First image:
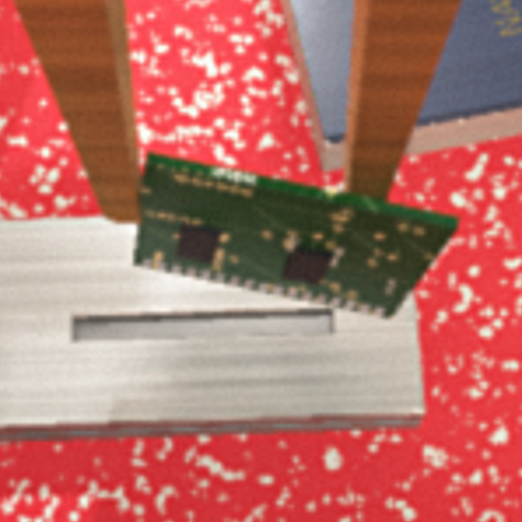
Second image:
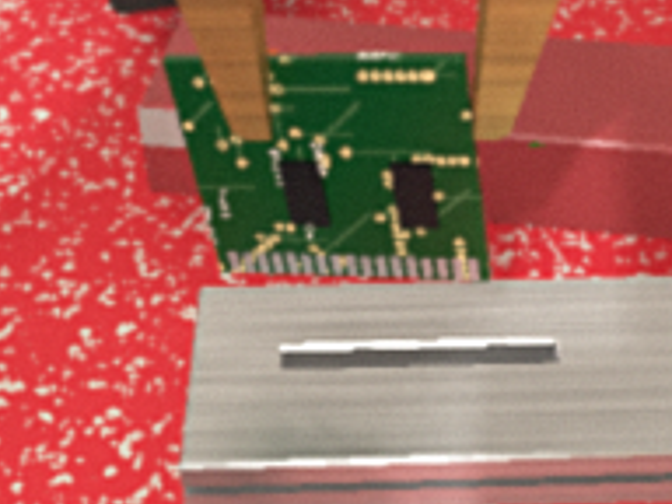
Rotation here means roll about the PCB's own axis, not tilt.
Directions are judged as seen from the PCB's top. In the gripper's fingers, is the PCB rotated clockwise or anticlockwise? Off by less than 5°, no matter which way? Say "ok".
clockwise
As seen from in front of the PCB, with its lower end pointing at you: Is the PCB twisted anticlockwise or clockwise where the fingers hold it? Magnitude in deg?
anticlockwise, 10°
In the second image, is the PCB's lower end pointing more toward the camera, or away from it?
away
